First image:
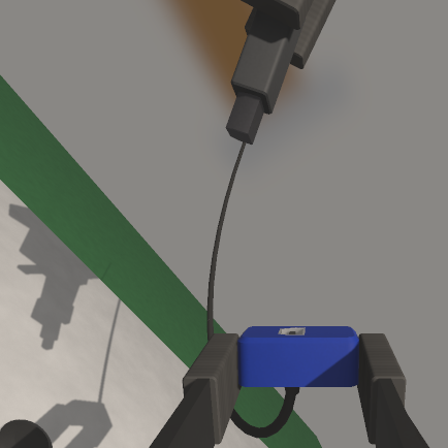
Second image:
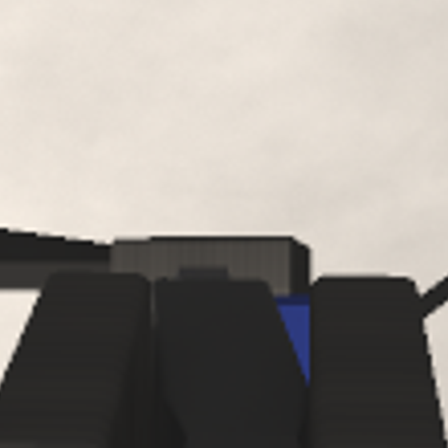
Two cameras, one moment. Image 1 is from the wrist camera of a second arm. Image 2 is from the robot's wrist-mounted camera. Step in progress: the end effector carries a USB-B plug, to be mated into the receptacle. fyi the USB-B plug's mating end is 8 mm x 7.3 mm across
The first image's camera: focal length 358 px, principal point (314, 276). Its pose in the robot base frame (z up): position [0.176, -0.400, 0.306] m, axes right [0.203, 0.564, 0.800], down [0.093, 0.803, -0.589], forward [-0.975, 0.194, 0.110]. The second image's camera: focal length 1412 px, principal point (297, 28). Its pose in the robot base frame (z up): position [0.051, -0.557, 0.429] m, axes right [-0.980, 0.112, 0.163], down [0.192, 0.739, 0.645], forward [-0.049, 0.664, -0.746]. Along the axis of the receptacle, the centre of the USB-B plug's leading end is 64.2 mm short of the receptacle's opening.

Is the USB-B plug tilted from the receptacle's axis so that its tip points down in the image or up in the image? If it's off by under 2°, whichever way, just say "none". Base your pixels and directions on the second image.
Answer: up
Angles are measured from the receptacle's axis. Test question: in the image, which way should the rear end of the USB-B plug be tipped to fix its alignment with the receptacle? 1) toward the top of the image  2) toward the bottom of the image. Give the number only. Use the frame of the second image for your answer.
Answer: 1
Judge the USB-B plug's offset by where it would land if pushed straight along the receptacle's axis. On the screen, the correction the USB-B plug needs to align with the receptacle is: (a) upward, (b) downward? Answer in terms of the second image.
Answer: (b) downward
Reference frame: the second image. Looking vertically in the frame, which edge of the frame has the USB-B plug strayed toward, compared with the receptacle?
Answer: The top edge
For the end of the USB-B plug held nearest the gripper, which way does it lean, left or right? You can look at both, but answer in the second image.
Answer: right
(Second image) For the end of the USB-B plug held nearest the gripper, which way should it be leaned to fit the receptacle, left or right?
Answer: left
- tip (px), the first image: (238, 136)
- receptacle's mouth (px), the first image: (291, 331)
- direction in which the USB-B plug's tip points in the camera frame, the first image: [-0.33, 0.94, -0.04]
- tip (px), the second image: (201, 297)
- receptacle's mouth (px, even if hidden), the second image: (305, 414)
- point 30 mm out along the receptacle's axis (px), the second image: (307, 421)
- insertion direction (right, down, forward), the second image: [0.00, 0.23, 0.97]
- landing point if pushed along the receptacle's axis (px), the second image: (226, 316)
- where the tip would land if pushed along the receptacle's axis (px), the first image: (242, 341)
